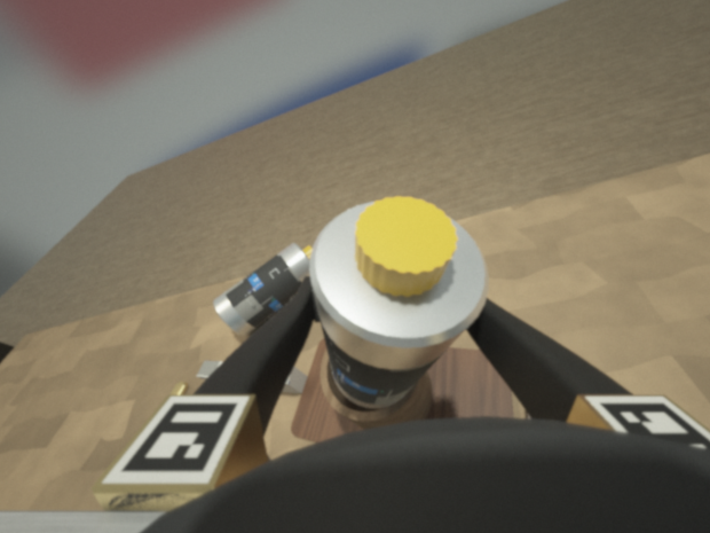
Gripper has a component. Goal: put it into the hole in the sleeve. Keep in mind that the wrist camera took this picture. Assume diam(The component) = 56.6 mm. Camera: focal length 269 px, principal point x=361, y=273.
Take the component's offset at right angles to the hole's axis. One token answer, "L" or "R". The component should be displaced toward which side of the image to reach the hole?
L
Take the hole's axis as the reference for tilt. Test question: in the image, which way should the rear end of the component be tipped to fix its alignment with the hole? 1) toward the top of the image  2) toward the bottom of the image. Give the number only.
1
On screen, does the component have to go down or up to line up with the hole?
Up
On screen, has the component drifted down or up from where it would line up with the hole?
Down
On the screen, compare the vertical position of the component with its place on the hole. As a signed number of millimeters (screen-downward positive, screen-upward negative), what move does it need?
-5 mm
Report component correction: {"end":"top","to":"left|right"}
{"end":"top","to":"left"}
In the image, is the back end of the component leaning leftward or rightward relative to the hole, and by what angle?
Rightward, 20°
